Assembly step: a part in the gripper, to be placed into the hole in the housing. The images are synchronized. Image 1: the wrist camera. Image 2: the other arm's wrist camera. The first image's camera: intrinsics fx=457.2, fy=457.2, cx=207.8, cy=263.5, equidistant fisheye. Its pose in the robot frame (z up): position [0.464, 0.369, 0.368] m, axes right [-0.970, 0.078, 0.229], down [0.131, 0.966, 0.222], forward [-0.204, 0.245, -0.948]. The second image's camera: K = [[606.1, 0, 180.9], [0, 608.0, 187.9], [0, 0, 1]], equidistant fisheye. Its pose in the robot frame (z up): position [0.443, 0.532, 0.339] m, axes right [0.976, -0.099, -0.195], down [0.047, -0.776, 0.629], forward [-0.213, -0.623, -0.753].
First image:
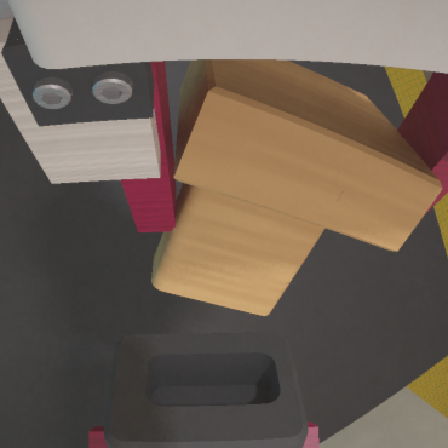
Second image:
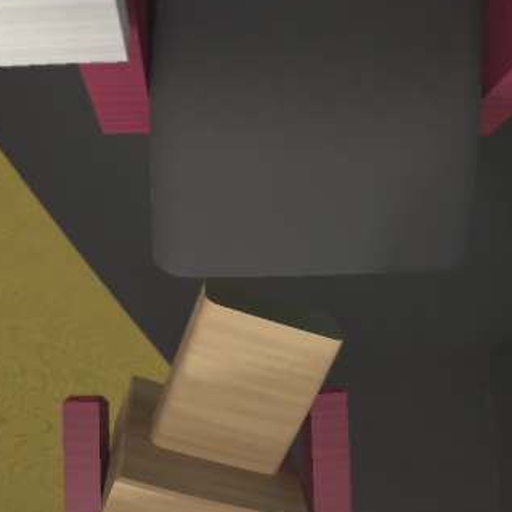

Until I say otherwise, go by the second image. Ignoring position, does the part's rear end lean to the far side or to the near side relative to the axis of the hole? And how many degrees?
6° to the near side
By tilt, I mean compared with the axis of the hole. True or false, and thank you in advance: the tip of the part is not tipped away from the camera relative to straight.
False
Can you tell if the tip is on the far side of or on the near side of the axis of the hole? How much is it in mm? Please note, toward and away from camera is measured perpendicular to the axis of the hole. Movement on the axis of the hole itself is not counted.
15.1 mm to the far side
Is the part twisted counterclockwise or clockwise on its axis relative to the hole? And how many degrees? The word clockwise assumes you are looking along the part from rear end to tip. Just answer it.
0°
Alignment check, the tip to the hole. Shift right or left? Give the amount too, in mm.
2.3 mm right
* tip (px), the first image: (212, 284)
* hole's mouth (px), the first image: (212, 378)
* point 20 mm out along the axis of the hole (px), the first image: (214, 335)
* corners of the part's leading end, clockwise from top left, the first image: (154, 250), (264, 280), (271, 317), (150, 288)
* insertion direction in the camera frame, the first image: [-0.02, 0.80, 0.61]
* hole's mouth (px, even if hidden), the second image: (287, 232)
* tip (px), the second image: (273, 309)
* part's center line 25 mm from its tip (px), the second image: (239, 388)
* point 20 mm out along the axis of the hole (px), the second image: (283, 314)
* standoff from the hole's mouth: 26.6 mm
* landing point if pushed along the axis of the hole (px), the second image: (278, 211)
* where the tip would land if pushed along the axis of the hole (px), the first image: (210, 343)
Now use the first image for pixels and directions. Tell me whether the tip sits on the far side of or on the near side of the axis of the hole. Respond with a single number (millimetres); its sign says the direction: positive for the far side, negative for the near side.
+15.2
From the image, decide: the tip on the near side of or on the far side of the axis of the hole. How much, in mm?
15.2 mm to the far side
